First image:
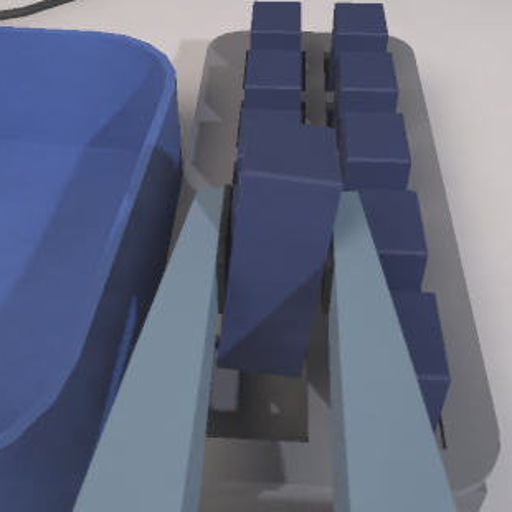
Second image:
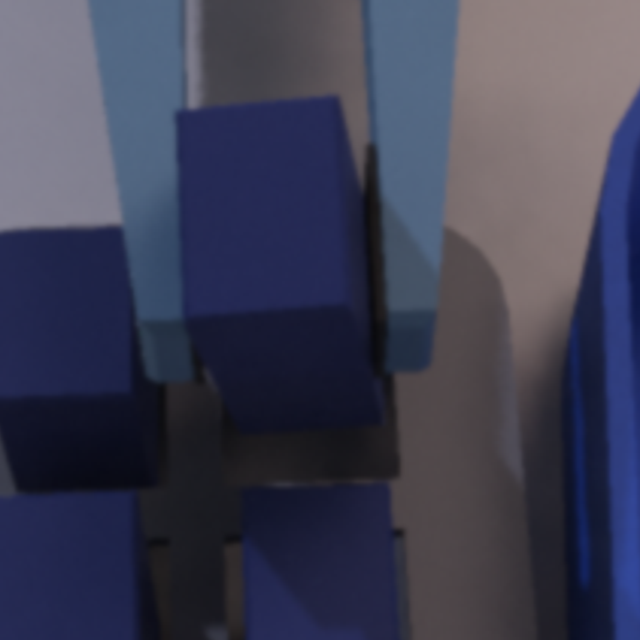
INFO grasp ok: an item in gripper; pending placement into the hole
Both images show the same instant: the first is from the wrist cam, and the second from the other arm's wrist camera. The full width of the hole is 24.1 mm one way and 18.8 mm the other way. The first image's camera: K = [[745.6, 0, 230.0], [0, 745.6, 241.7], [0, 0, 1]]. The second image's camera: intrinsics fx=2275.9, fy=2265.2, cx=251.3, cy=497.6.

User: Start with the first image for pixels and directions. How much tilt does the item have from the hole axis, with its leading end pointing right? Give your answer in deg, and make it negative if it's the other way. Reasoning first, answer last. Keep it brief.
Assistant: Leading end at (259, 337)
30 mm back along its center line: (284, 194)
If it were straight, that would be at (261, 211)
The difference has a component of 22.3 px right
At about 6.37 px/mm, that's 22.3 / 6.37 = 3.5 mm
Its top leans asin(3.5 / 30) = 7° that way, so its leading end points left
Answer: -7
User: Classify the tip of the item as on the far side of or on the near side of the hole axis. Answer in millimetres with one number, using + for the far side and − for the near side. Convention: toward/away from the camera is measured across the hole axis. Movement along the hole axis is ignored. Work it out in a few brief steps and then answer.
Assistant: The first image: leading end at (259, 337), hole at (258, 385)
The second image: leading end at (308, 338), hole at (307, 380)
Let g be the gap along the axis, d the offset away from the first image's camera, and s the offset to the right in the first image
s ≈ -0.1 mm
In the first image it looks 8.5 mm out along the axis: 0.59 g + 0.8 d = 8.5
In the second image it looks 4.3 mm out along the axis: 0.45 g - 0.89 d - 0.06 s = 4.3
Solving: g = 12.4 mm, d = 1.5 mm
Answer: +1.5
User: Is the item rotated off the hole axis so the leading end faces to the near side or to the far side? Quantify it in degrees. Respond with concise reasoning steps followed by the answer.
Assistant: If it were straight, the item would be seen about 40° from end-on
It's seen about 50° from end-on
Its top leans 50 - 40 = 10° to the far side, so its leading end points to the near side
Answer: Near side, 10°
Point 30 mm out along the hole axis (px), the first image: (261, 274)
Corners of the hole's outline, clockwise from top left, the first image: (215, 334), (307, 338), (308, 442), (204, 437)
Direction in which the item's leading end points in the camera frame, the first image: [-0.11, 0.83, 0.55]
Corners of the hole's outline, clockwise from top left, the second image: (216, 285), (388, 278), (401, 478), (222, 485)
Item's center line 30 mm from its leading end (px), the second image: (272, 239)
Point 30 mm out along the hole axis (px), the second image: (306, 240)
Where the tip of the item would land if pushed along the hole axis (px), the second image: (308, 392)
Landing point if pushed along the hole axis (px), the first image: (258, 379)
